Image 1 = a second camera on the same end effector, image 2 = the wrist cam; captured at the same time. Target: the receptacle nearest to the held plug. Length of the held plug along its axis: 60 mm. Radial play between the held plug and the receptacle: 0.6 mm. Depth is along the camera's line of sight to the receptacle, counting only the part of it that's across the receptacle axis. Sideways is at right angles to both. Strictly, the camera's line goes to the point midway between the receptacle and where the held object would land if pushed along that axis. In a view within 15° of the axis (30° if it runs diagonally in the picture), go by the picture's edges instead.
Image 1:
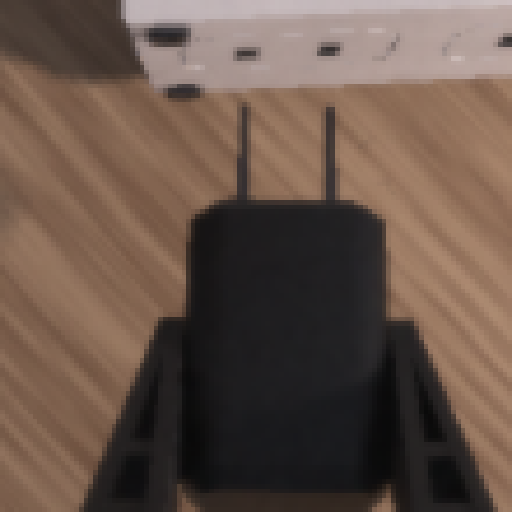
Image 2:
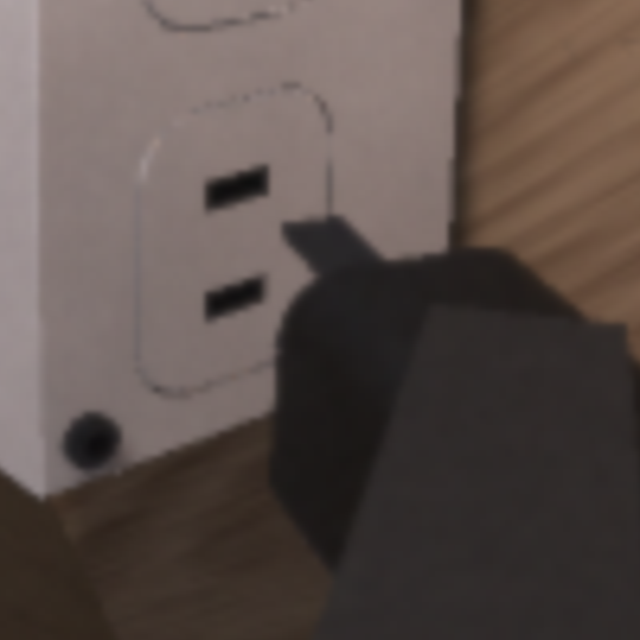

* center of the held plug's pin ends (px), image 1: (287, 114)
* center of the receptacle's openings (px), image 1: (287, 51)
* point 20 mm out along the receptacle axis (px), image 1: (295, 182)
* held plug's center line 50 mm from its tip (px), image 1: (285, 437)
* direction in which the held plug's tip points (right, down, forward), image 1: [0.01, -0.83, 0.56]
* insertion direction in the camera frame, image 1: [-0.05, -0.97, 0.24]
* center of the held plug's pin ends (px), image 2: (305, 279)
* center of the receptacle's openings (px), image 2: (236, 243)
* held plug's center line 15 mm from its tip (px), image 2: (371, 352)
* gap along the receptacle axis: 9.5 mm
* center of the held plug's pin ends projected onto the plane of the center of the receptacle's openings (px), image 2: (240, 247)
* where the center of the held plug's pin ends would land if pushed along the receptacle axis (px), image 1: (283, 52)

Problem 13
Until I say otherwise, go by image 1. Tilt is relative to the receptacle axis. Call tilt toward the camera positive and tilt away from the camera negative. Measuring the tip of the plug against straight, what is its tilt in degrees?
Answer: -20°

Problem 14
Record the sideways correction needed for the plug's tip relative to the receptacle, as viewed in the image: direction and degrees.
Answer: Left, 3°

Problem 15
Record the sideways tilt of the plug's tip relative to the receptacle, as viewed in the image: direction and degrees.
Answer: Right, 3°

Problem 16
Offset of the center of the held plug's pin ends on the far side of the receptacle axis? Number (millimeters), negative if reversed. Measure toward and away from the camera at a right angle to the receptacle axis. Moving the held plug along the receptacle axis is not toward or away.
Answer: +0.5

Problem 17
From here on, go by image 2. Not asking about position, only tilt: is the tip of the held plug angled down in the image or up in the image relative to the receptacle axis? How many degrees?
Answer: up, 14°

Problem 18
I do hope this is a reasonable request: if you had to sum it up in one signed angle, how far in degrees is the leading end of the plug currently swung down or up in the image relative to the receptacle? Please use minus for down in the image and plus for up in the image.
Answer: +14°

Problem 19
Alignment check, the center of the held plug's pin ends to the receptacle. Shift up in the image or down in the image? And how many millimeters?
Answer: up, 0.2 mm
